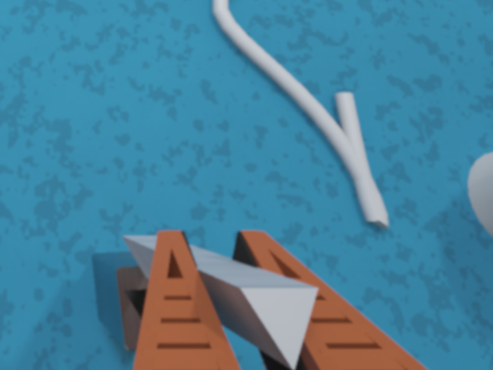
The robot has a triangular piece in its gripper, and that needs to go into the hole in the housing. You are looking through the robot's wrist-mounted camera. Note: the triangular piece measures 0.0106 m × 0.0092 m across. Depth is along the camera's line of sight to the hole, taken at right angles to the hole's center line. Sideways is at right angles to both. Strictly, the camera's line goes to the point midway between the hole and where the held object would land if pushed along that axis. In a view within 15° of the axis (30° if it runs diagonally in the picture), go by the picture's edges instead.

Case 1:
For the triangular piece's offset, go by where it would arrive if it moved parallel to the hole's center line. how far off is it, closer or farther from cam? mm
closer, 6 mm
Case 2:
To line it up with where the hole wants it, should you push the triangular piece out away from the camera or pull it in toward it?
Push out
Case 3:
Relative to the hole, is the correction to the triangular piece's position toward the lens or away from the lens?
Away from the lens
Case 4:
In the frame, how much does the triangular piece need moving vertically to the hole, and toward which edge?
11 mm, toward the bottom edge
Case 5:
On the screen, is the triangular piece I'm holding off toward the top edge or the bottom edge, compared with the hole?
top
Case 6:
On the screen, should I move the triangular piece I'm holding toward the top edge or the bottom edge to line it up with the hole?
bottom
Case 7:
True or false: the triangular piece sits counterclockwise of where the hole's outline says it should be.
False.
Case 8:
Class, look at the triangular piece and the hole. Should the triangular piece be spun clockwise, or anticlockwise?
anticlockwise
